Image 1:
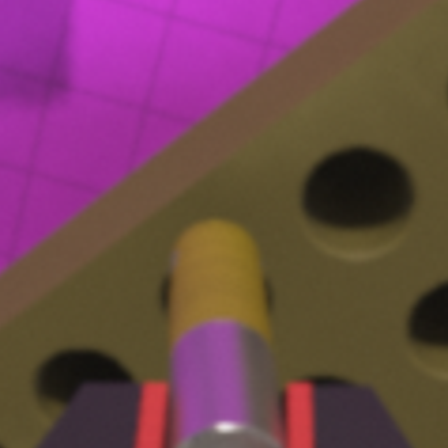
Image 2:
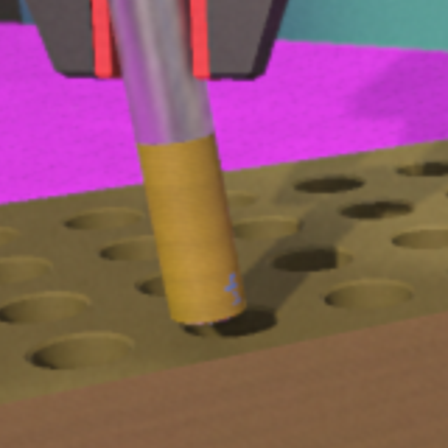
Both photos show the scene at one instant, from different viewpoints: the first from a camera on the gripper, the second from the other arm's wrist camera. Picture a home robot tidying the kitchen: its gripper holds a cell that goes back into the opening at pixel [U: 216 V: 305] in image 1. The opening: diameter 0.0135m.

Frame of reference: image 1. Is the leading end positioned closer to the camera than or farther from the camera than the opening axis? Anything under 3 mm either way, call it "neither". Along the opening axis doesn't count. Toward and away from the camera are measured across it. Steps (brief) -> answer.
Image 1: leading end at [215, 260], opening at [216, 305]
Image 2: leading end at [209, 313], opening at [231, 320]
Let g be the gap along the axis, d the offset away from image 1's camera, and s the offset to the right in image 1
s ≈ -0.6 mm
In image 1 it looks -5.2 mm out along the axis: 0.45 g + 0.89 d = -5.2
In image 2 it looks 1.3 mm out along the axis: 0.95 g + 0.29 d + 0.14 s = 1.3
Solving: g = 3.8 mm, d = -7.8 mm
So: closer
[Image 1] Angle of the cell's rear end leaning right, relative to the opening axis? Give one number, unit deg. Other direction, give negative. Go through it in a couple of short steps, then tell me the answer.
Leading end at [215, 260]
30 mm back along its center line: [223, 393]
If it were straight, that would be at [201, 393]
The difference has a component of 21.7 px right
At about 10.56 px/mm, that's 21.7 / 10.56 = 2.1 mm
Its rear end leans asin(2.1 / 30) = 4° that way, so its leading end points left
So: 4
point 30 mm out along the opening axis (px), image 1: [203, 439]
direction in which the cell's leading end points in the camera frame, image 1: [-0.07, -0.28, 0.96]
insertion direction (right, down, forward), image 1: [0.00, -0.28, 0.96]
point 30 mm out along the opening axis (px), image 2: [207, 114]
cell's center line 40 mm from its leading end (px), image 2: [153, 20]
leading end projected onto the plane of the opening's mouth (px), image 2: [212, 339]
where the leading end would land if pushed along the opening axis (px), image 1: [216, 247]
